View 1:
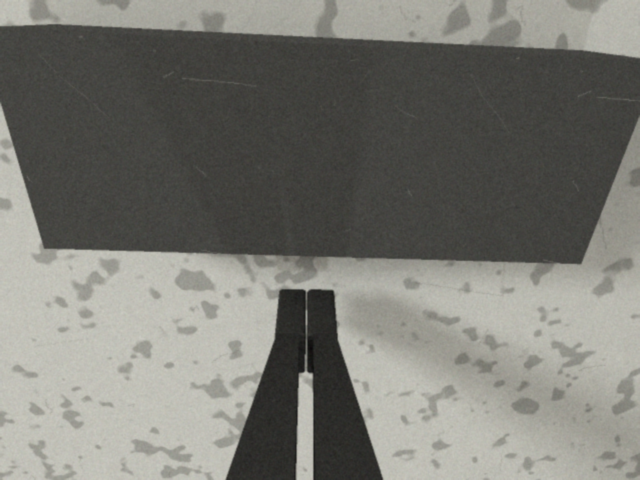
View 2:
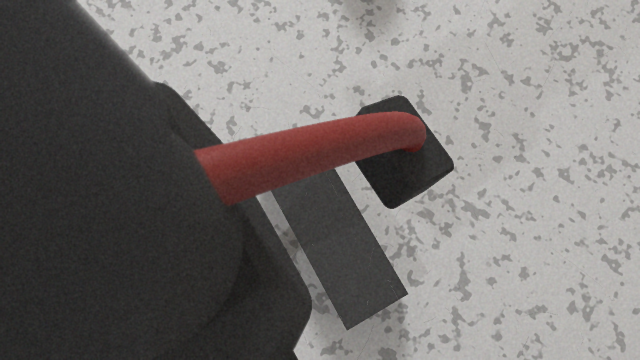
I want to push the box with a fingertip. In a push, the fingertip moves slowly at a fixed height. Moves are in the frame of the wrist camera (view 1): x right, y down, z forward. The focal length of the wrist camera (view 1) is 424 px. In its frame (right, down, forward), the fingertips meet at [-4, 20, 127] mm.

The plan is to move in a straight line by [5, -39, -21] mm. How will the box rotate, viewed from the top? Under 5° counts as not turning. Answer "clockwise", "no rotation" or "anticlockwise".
no rotation

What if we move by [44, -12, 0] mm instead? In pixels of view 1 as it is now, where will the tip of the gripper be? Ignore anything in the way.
[452, 266]

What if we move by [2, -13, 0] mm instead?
[312, 263]

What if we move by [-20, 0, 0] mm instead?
[241, 308]
